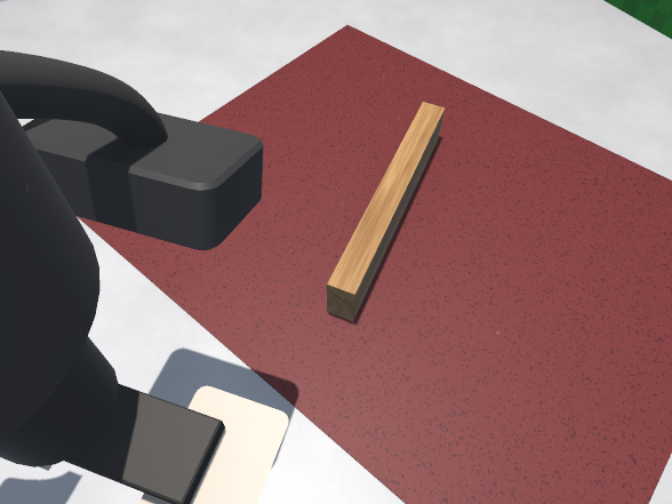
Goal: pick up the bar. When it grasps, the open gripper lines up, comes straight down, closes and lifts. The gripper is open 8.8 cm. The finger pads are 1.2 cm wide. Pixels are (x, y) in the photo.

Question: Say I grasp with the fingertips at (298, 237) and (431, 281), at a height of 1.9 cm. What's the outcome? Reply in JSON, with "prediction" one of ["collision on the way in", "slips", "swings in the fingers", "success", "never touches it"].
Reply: {"prediction": "success"}
